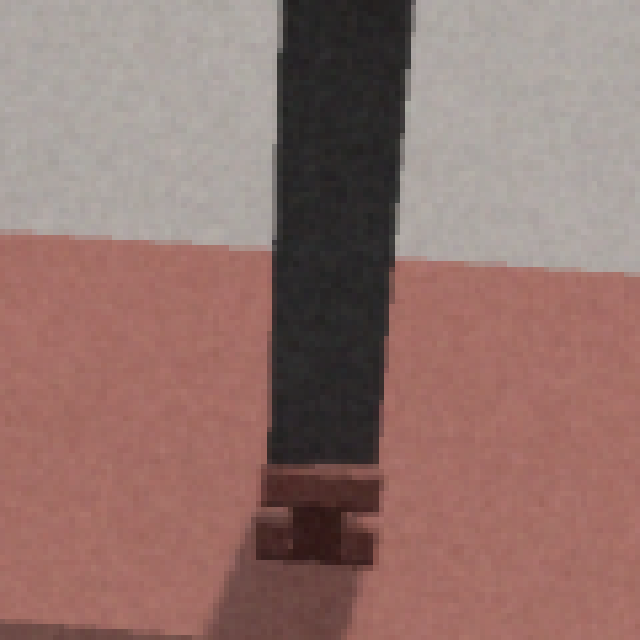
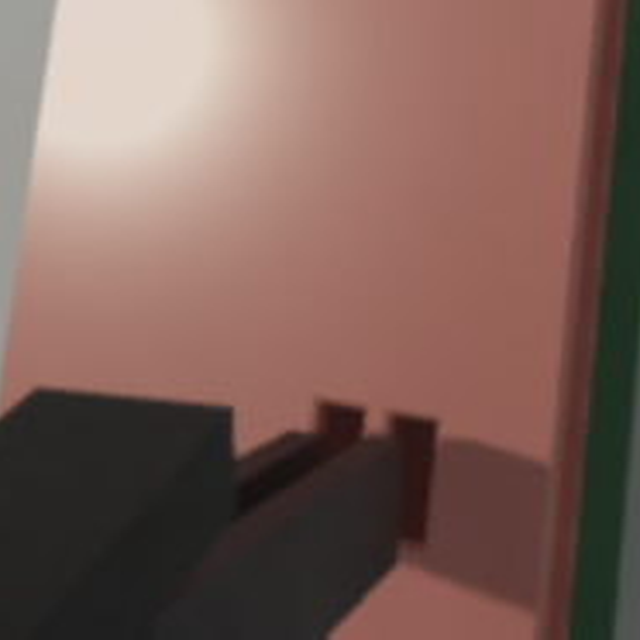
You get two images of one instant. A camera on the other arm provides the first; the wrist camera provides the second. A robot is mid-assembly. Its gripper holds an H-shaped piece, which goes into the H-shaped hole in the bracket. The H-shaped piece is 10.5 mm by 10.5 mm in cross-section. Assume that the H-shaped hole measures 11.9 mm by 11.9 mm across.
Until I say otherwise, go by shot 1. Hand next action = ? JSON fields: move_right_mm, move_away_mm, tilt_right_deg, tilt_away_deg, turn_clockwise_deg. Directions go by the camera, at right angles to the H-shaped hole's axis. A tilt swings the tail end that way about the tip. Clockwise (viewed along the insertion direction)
{"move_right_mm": 0.0, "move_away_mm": 0.0, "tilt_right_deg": 0, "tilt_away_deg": 0, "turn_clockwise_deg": 5}
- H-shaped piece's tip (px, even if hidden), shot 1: [322, 430]
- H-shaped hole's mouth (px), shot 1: [317, 515]
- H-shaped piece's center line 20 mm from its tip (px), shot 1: [330, 272]
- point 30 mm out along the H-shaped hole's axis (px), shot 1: [329, 288]
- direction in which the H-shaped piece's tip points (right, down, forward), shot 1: [0.03, 0.59, 0.80]
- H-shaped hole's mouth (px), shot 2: [369, 476]
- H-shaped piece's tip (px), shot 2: [343, 495]
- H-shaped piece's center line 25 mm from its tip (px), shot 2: [277, 544]
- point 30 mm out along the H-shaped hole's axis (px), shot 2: [298, 530]
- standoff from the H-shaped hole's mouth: 11.8 mm
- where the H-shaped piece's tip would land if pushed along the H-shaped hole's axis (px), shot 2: [369, 476]
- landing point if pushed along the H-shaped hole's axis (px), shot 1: [317, 515]
